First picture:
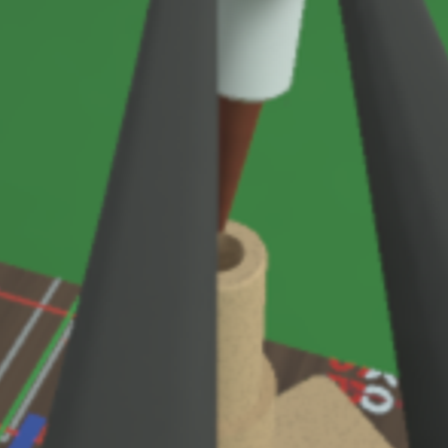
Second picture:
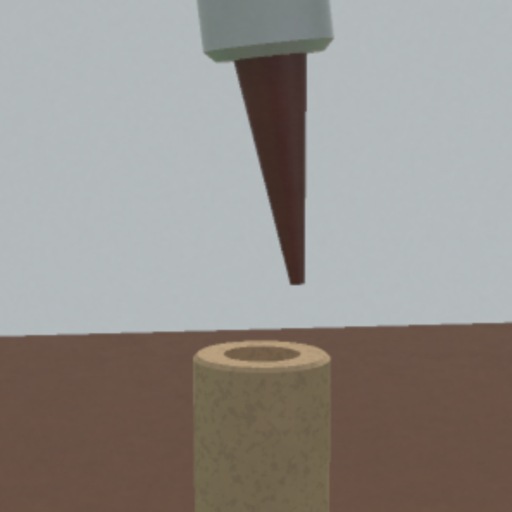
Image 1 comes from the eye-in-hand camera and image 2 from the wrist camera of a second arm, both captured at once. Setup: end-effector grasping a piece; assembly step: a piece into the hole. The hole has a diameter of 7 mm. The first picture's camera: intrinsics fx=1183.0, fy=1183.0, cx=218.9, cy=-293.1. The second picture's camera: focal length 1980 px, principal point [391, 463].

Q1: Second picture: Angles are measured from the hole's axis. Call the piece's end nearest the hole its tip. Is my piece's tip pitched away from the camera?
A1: No.
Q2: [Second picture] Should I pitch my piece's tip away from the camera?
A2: Yes.
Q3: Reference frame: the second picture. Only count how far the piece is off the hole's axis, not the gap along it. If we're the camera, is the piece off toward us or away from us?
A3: away from us
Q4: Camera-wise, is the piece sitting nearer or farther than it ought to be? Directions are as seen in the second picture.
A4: farther
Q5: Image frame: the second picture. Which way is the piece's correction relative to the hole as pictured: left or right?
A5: Left
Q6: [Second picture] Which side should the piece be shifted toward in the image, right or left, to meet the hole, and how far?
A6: Left, 3.2 mm
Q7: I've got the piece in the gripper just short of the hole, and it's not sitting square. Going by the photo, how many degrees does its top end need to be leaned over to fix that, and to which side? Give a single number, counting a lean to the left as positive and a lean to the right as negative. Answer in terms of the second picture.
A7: -7°
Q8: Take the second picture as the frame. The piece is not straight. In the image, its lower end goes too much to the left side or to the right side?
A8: right
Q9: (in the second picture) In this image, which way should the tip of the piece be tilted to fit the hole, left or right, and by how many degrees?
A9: Left, 7 degrees
